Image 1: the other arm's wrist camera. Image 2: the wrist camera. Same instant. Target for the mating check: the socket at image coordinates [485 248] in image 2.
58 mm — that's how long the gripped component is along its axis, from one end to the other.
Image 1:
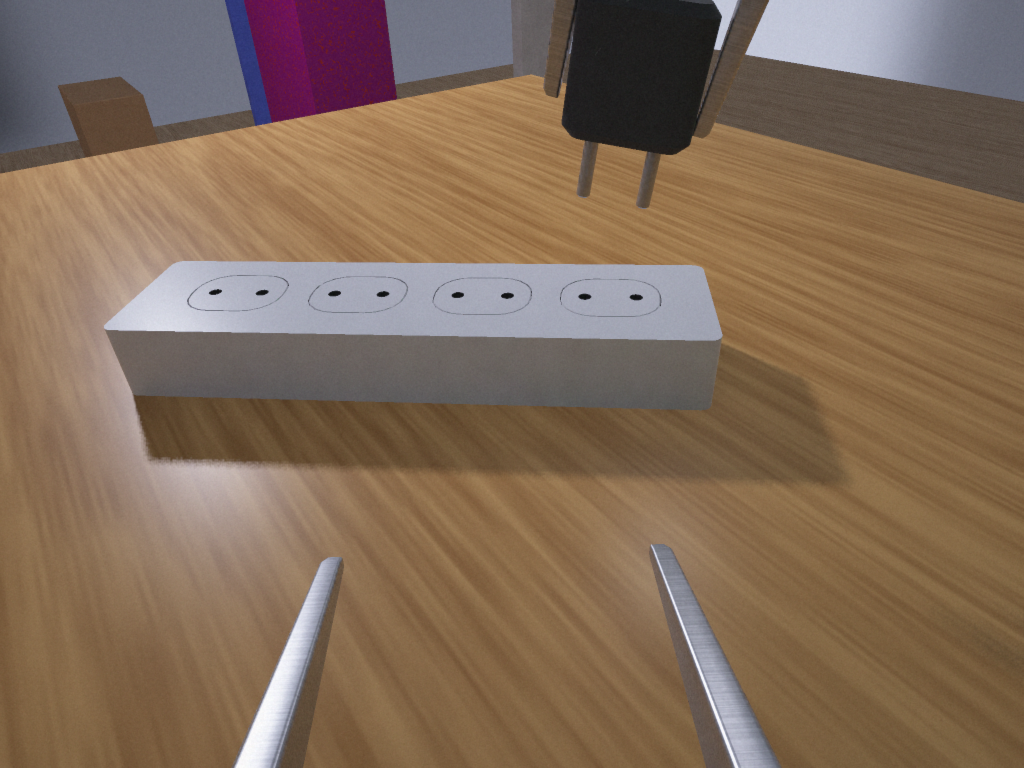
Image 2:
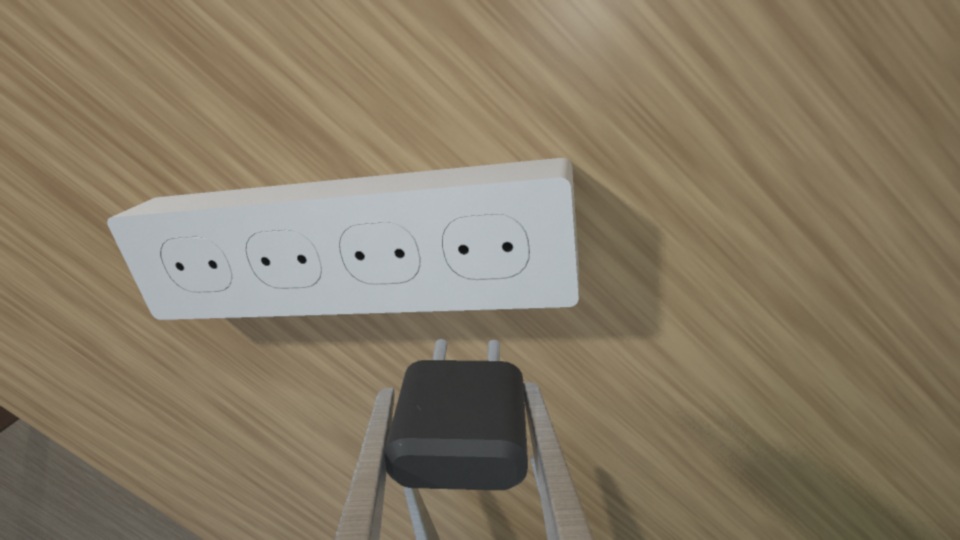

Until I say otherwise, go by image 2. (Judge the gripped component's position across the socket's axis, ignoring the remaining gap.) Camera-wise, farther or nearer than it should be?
Farther

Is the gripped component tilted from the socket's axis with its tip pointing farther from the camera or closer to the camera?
Farther

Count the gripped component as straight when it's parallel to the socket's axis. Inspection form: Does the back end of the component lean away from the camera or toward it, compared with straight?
The back end leans 2° toward the camera.

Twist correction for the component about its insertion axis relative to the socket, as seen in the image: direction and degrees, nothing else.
counterclockwise 8°

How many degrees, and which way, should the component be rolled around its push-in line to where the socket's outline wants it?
8° counterclockwise.
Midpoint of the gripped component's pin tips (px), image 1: (612, 201)
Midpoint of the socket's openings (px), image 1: (610, 297)
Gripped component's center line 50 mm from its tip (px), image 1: (646, 25)
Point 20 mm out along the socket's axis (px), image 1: (612, 246)
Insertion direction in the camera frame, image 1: [0.03, 0.81, 0.58]
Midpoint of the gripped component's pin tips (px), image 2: (467, 343)
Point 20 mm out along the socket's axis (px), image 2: (476, 269)
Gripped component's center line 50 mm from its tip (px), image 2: (457, 450)
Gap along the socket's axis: 43.5 mm
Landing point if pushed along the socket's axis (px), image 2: (487, 286)
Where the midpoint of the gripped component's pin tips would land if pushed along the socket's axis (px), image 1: (606, 321)
